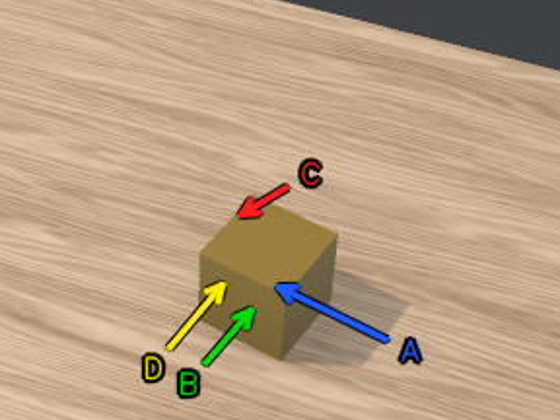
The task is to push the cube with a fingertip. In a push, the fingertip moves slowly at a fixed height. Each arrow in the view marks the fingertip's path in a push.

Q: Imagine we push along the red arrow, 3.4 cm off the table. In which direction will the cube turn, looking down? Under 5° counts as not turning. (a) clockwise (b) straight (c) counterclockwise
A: c
